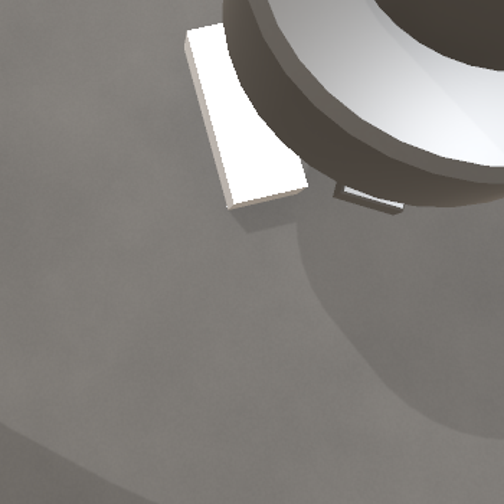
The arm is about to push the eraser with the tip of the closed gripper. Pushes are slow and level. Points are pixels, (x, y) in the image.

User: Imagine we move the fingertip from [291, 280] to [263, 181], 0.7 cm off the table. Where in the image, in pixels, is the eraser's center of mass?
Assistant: [242, 112]

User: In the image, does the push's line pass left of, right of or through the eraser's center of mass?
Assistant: Through it

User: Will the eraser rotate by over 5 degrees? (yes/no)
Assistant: no
